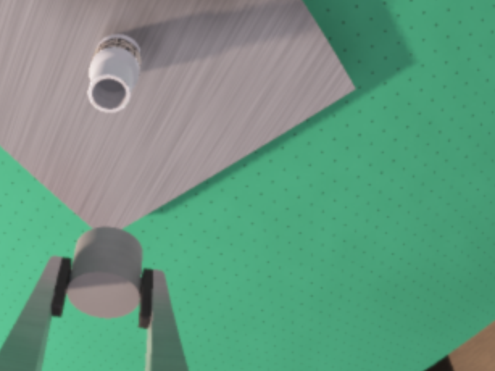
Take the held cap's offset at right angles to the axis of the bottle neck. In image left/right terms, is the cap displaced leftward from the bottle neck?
No
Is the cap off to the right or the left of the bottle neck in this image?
The right
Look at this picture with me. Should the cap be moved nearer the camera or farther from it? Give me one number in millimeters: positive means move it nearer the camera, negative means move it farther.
+22.8 mm
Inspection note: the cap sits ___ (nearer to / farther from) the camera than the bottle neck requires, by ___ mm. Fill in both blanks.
Farther from, 22.8 mm
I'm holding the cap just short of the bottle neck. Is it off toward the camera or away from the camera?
It's off away from the camera.
